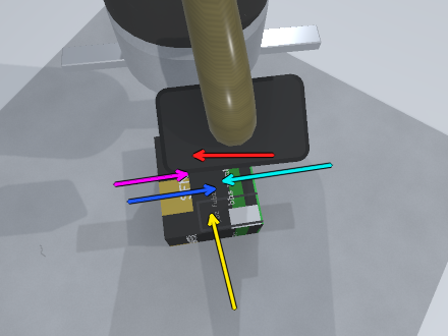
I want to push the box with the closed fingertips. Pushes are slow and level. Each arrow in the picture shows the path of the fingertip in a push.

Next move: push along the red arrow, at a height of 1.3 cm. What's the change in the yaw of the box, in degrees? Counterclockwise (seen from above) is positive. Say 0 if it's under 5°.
34
